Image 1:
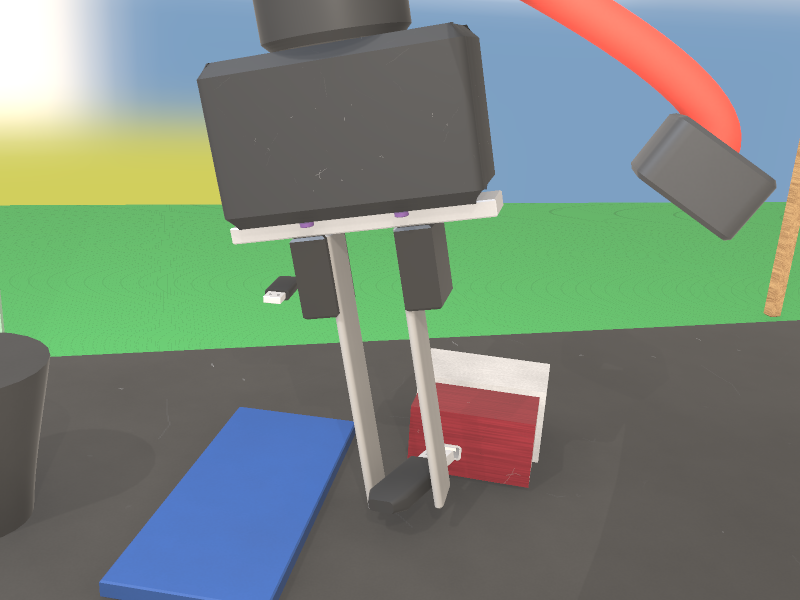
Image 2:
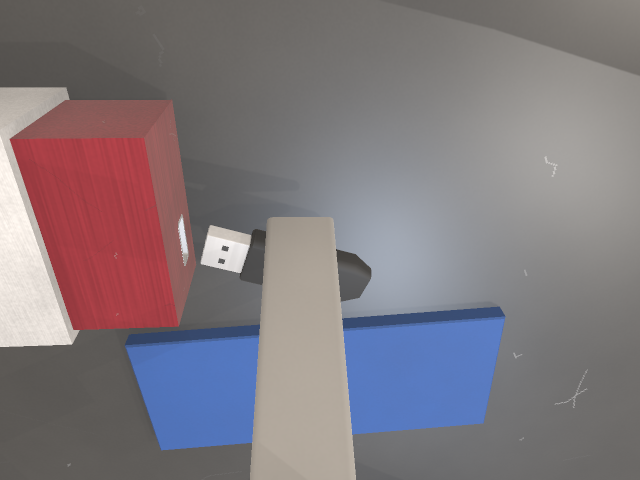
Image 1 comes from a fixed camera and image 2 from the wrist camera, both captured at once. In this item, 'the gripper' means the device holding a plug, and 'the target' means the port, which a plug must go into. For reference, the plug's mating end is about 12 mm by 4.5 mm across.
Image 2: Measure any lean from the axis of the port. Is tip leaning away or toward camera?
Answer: toward
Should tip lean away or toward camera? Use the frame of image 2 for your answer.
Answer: away
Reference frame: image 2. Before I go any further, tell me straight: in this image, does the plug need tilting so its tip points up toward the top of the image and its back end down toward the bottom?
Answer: No
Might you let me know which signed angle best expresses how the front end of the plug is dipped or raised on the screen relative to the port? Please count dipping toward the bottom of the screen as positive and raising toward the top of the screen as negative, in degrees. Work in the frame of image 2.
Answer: -15°
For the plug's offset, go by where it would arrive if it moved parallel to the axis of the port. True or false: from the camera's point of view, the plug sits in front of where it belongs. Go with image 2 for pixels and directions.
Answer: True
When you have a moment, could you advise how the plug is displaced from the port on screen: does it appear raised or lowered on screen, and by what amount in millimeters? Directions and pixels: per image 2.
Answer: Lowered, 1 mm
